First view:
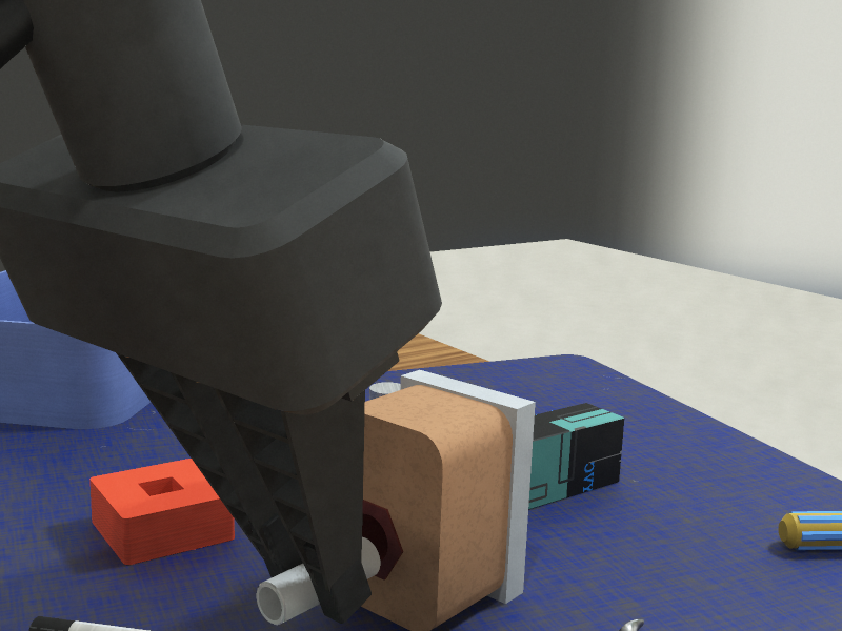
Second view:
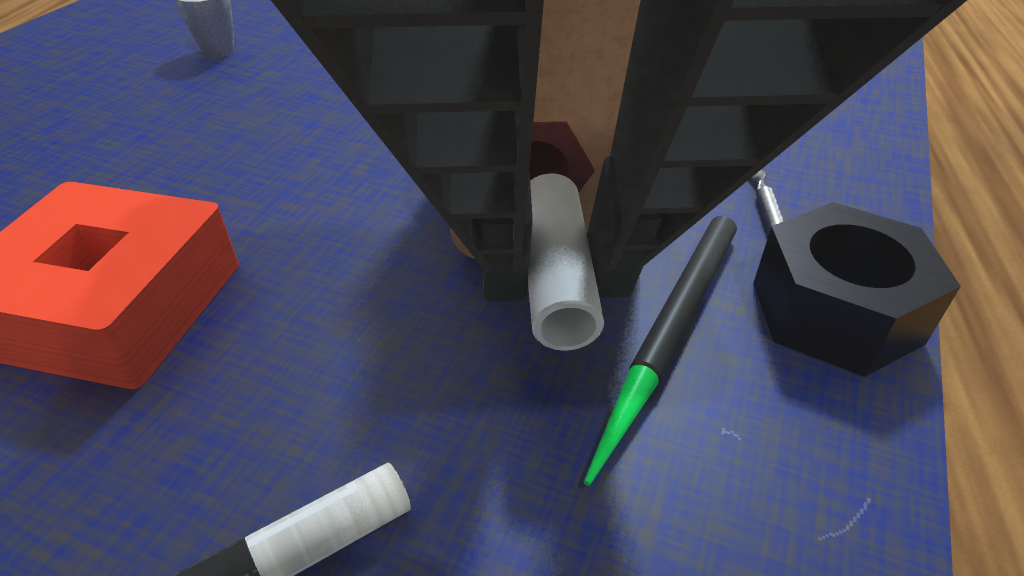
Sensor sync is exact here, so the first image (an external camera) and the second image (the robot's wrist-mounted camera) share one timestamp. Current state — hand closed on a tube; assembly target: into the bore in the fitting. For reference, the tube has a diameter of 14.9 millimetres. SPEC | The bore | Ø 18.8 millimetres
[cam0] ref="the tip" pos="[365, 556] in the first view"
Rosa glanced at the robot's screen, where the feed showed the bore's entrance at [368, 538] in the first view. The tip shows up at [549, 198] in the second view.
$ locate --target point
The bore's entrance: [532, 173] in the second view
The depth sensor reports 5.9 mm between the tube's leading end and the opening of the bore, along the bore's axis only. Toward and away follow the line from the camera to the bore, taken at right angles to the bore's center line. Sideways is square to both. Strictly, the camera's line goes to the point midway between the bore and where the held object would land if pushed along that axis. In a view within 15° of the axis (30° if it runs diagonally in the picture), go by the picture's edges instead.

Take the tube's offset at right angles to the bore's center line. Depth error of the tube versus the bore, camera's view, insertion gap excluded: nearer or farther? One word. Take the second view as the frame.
farther

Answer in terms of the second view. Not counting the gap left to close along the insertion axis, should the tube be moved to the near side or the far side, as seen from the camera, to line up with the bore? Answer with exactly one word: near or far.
near

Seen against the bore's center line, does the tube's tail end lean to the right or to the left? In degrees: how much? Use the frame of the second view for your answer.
1 degree left

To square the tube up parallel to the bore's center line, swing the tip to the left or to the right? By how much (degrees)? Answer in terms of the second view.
1 degree left
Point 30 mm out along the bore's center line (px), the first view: [310, 566]
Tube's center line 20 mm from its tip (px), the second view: [556, 248]
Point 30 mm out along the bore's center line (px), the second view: [543, 247]
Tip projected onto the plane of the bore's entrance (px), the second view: [547, 185]
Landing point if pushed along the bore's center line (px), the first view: [376, 551]
